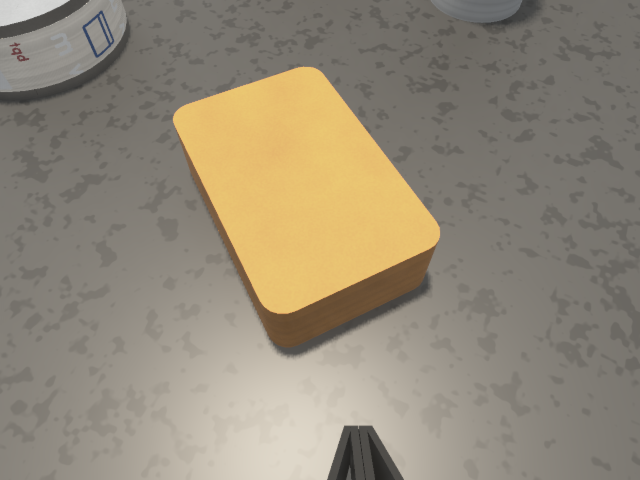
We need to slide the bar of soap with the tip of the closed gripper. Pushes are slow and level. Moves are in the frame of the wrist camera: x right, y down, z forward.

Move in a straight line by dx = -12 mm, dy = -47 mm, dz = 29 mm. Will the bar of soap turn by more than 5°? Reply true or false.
false

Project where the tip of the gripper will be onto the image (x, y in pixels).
(313, 252)

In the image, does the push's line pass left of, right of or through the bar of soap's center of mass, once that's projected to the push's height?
Through it
